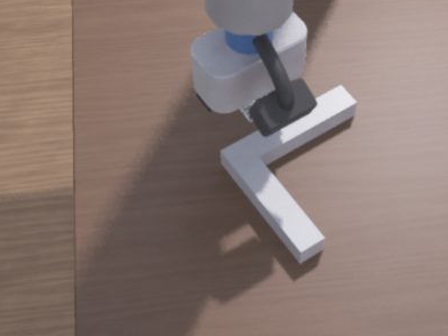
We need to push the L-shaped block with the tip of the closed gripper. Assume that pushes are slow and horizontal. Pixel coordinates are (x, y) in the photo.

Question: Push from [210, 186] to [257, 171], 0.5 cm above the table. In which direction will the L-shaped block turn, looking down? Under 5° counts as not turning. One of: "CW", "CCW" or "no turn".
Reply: no turn

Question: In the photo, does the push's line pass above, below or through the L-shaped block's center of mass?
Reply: Through it

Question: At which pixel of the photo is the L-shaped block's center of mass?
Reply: [285, 163]

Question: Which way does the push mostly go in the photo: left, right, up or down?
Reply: right
